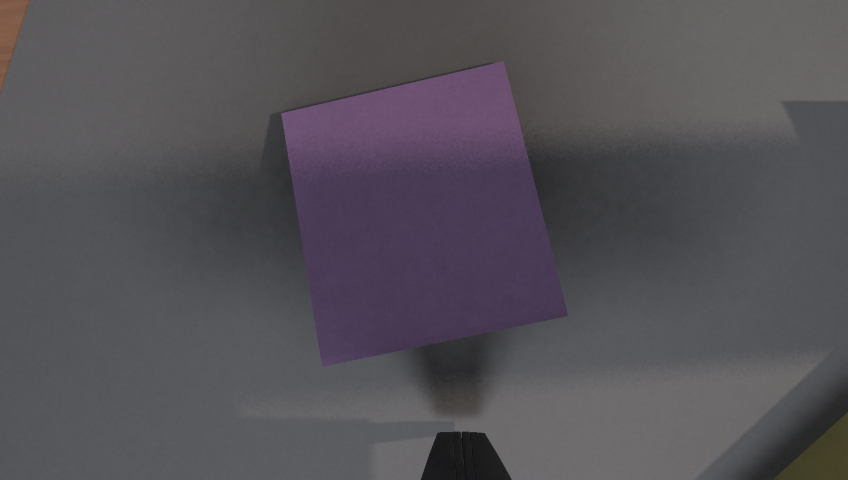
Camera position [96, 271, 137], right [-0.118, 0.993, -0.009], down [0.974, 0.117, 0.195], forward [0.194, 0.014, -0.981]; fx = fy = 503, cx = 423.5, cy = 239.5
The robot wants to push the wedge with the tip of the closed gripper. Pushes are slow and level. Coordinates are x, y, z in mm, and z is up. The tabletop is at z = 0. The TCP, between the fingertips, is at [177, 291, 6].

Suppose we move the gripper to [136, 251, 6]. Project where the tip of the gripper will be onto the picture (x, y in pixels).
[335, 282]

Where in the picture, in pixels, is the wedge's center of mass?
[423, 236]

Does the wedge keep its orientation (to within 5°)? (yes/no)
no
